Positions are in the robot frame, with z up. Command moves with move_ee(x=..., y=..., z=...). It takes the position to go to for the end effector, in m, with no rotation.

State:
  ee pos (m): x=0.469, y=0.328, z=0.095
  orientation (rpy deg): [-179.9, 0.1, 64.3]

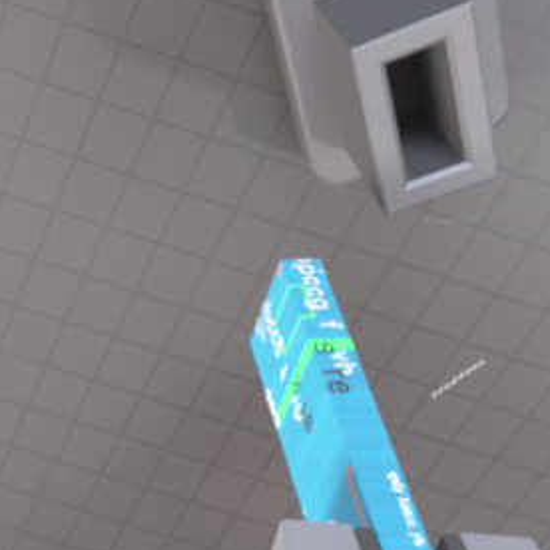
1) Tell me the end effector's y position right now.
0.328
